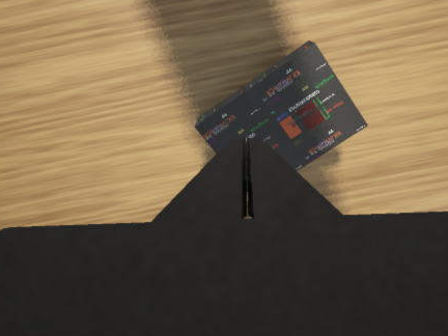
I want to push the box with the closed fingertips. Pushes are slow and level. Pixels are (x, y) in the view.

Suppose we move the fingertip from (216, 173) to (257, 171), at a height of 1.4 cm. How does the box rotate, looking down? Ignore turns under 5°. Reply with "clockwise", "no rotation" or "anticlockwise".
anticlockwise
